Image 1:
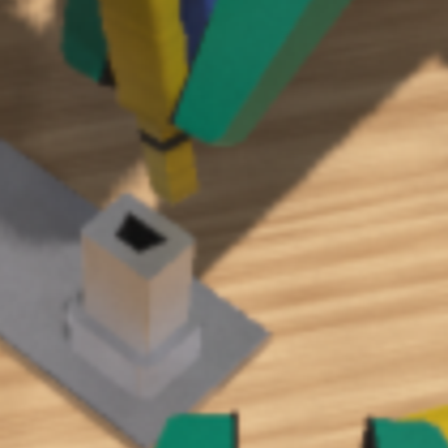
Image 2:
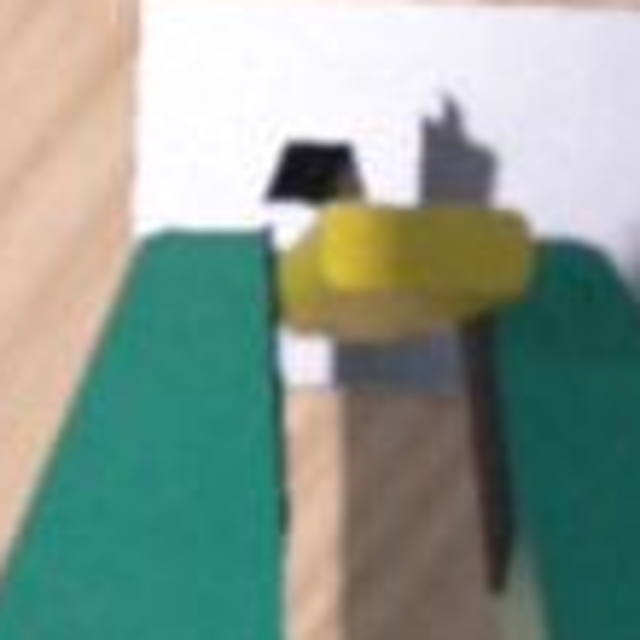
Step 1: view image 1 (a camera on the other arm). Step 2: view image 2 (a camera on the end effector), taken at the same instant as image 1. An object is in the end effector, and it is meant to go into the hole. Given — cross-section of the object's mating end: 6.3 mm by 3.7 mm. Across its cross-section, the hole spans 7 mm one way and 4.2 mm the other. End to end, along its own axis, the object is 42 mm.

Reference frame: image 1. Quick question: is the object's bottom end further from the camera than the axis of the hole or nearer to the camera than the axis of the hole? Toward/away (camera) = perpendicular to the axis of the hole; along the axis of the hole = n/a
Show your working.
Tip at (171,189), hole at (137,235)
Gap along the axis ≈ 0.6 mm
Pushed straight in, it lands at (171,192)
Its miss has a component of 43.9 px further from the camera
Scale that way ≈ 5.88 px/mm
Offset = 43.9 / 5.88 = 7.5 mm
Answer: Further
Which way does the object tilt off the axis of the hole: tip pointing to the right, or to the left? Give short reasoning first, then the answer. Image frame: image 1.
Tip at (171,189)
20 mm back along its center line: (151,77)
If it were straight, that would be at (178,70)
The difference has a component of 26.9 px to the left
At about 8.42 px/mm, that's 26.9 / 8.42 = 3.2 mm
Its tail end leans asin(3.2 / 20) = 9° that way, so its tip points to the right
Answer: Right
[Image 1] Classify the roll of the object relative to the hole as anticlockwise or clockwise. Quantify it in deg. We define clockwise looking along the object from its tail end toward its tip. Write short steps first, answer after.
Across its tip, its midline runs from (162,199) to (180,180)
Matched to the hole, that would run from (162,198) to (180,180)
So it's rolled about 1° anticlockwise
Answer: Anticlockwise, 1°
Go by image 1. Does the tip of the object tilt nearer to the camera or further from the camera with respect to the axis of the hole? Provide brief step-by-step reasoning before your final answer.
If it were straight, the object would be seen about 43° from end-on
It's seen about 41° from end-on
Its tail end leans 43 - 41 = 2° nearer to the camera, so its tip points further from the camera
Answer: Further
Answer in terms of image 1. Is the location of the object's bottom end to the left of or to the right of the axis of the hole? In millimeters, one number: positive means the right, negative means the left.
4.1
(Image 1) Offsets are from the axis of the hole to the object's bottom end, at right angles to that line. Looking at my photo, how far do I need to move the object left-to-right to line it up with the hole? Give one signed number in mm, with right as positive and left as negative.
-4.1 mm
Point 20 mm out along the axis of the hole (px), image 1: (141,118)
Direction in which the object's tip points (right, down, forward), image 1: [0.14, 0.43, 0.89]
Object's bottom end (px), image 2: (335,310)
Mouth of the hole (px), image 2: (316,173)
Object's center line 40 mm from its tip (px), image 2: (420,251)
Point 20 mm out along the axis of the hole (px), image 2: (315,180)
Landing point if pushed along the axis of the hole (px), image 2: (335,309)
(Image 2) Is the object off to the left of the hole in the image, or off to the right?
It's off to the right.
